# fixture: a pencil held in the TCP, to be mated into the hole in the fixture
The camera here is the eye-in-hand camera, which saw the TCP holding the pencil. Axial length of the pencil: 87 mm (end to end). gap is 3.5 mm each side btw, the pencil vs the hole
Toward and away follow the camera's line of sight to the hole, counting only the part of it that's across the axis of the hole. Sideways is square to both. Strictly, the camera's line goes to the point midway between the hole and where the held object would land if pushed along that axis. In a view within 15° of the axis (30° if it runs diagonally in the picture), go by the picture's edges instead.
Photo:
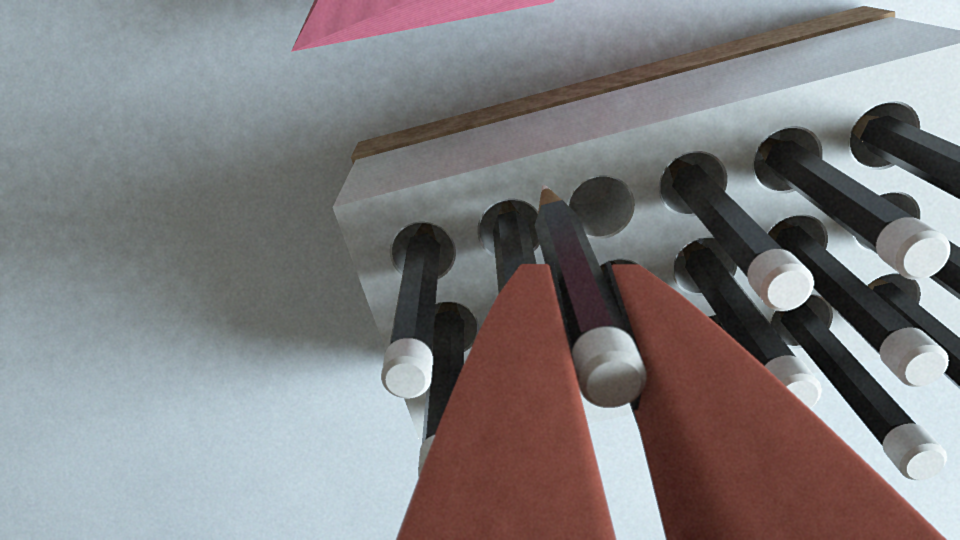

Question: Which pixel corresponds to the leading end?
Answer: (544, 186)
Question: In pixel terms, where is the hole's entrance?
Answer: (600, 207)
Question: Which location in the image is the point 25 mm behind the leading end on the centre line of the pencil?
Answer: (557, 223)
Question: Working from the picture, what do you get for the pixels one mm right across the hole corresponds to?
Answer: 3.9
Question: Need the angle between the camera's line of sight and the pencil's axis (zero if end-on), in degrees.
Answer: 20
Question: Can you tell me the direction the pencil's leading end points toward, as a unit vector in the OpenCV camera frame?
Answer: [-0.03, -0.43, 0.90]
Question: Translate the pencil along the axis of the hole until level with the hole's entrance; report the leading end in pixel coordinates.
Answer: (541, 178)
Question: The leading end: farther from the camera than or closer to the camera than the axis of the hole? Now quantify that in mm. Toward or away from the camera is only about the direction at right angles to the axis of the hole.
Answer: 14 mm closer
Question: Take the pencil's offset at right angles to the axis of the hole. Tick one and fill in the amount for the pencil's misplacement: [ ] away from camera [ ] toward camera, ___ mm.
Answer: Toward camera, 14 mm
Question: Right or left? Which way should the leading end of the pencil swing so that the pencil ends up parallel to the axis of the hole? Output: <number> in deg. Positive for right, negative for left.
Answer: 1
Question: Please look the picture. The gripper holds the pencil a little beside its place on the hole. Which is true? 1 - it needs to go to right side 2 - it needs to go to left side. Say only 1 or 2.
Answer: 1
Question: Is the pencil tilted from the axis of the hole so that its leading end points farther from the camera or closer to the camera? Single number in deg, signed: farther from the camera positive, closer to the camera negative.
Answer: 0
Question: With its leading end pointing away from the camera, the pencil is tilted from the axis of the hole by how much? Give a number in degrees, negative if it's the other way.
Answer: 0
